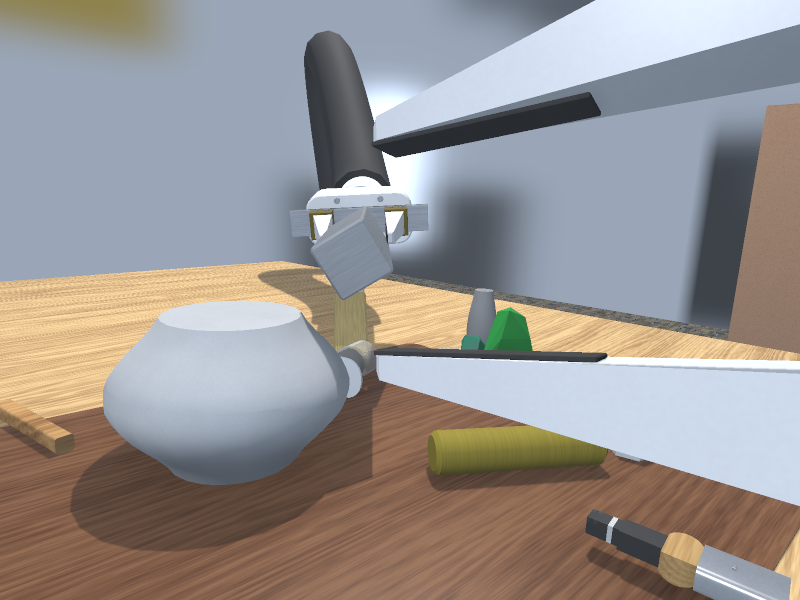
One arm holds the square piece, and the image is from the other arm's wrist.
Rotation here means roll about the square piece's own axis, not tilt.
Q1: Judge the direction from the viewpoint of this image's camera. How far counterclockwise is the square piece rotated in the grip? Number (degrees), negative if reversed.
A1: 28
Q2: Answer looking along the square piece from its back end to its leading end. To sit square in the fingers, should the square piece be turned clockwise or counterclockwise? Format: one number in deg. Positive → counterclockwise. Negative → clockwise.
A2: 28
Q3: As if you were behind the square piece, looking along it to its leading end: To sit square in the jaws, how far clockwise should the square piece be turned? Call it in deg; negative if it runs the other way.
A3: -28
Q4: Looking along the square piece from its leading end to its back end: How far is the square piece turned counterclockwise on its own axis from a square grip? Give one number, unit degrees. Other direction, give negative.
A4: 28
